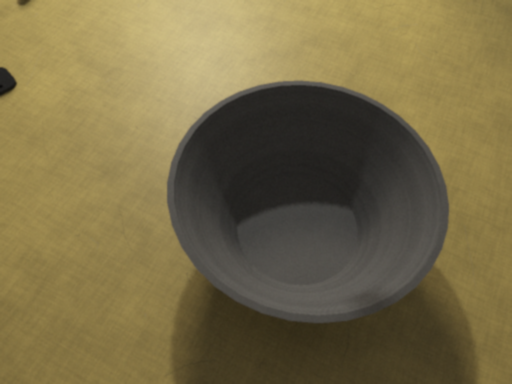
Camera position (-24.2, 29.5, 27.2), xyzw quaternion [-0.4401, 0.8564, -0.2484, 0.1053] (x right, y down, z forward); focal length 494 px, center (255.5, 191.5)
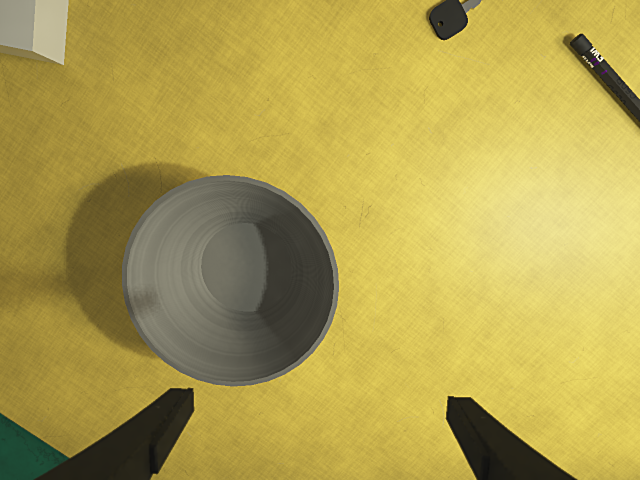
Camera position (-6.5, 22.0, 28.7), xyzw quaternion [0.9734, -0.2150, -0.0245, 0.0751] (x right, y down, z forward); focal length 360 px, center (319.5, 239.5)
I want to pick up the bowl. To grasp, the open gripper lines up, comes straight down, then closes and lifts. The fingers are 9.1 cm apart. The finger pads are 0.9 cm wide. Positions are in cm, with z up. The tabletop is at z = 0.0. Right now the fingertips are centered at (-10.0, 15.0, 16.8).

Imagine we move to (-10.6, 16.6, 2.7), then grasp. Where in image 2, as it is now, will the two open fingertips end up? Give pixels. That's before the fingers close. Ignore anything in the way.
(245, 271) and (367, 274)

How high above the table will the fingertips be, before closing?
2.7 cm

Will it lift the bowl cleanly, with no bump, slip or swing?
No

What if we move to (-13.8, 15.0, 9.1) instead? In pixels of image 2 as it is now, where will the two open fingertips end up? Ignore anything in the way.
(184, 345) and (340, 350)

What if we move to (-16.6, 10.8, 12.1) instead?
(154, 458) and (327, 464)
